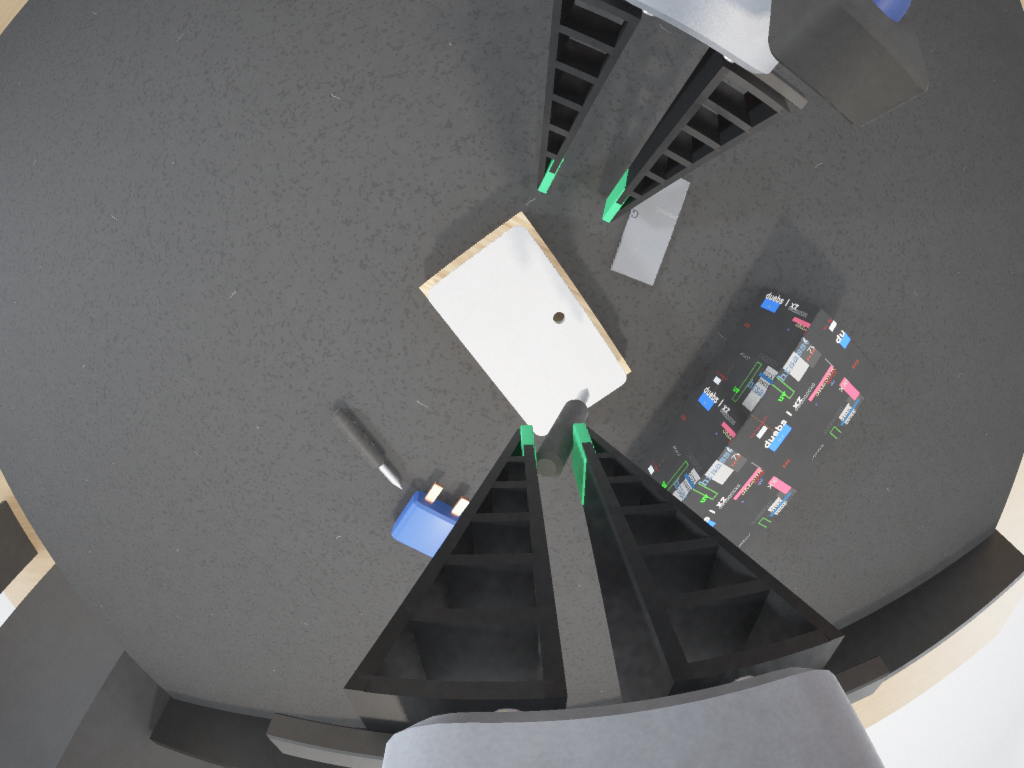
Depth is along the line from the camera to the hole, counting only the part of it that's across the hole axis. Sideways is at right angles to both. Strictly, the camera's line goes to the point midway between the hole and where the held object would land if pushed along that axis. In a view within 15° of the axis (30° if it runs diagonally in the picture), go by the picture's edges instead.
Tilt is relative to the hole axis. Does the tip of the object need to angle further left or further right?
Further left

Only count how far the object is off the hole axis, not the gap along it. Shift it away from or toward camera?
Toward

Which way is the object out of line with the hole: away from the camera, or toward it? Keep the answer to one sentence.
It is out of line away from the camera.
